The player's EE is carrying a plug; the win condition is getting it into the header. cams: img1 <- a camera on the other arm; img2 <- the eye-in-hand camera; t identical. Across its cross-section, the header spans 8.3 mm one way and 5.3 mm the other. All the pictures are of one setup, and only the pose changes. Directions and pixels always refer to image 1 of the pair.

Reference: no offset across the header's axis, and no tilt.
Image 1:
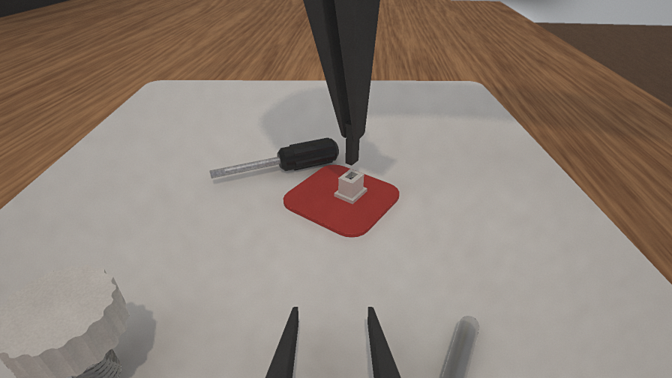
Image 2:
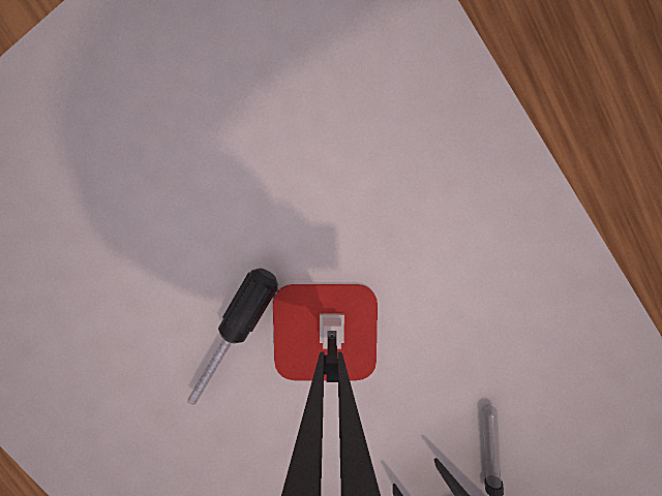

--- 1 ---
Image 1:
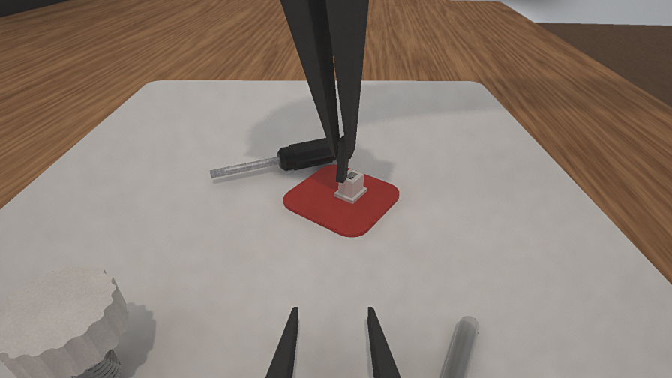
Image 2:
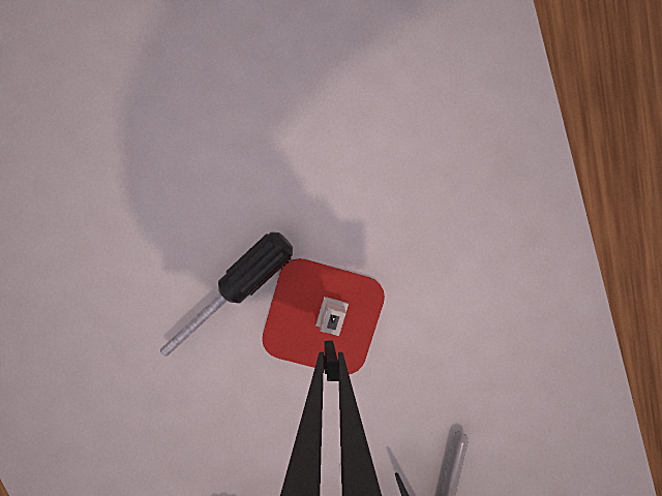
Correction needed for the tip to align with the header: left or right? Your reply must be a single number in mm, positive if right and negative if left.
+6.3
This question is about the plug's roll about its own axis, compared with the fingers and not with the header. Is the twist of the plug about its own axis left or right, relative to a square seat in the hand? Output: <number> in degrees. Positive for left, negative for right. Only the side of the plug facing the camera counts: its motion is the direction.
0
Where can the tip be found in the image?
(341, 179)
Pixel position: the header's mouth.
(351, 175)
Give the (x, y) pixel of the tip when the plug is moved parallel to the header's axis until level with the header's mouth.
(341, 185)

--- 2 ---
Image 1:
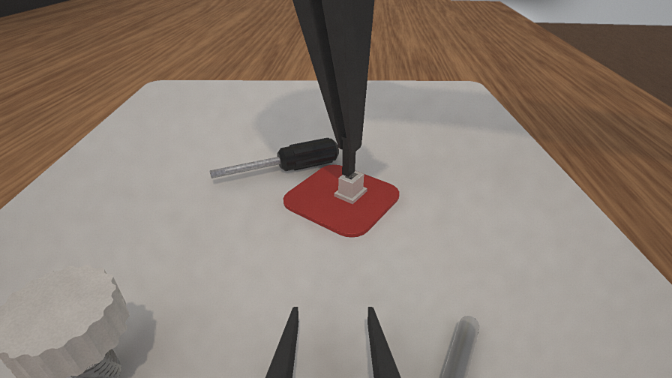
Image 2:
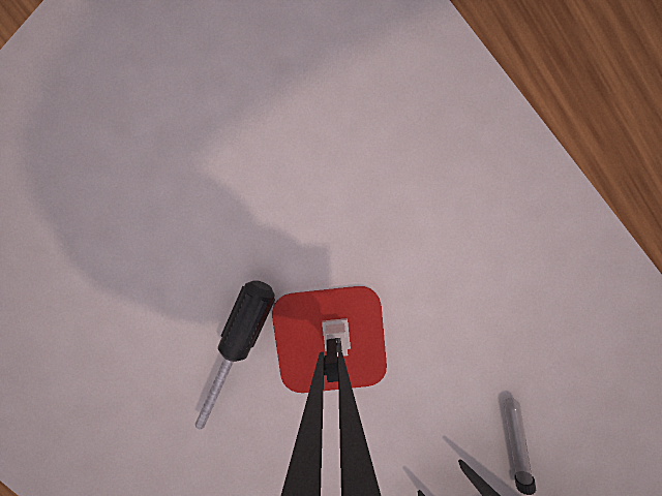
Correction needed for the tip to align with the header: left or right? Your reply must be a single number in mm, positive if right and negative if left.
+2.0
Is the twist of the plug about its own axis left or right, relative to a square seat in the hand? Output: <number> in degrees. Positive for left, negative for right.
-6
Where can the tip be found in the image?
(348, 173)
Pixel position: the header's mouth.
(351, 175)
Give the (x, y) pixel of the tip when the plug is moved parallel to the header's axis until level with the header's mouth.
(348, 174)

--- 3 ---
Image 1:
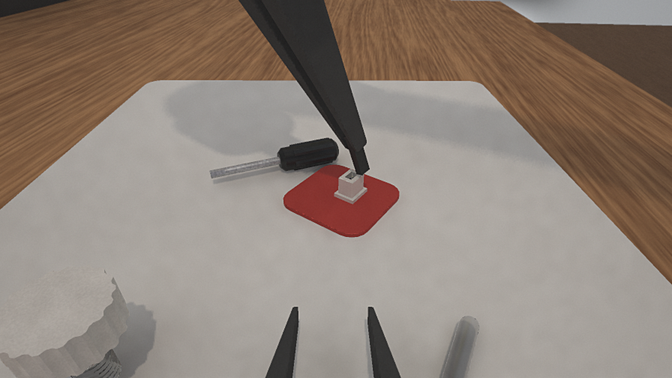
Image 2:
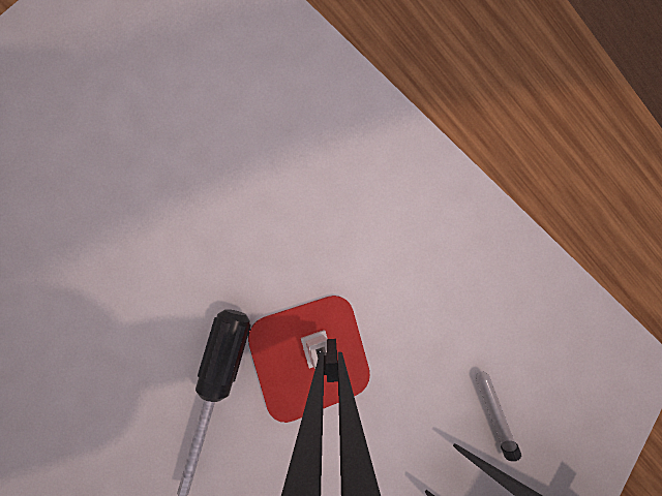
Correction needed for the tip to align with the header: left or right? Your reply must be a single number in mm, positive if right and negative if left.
-7.7
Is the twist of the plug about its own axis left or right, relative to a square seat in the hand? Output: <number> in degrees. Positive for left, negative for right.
-4
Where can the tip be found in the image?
(363, 171)
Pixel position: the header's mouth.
(351, 175)
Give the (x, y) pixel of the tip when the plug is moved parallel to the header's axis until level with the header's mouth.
(363, 175)
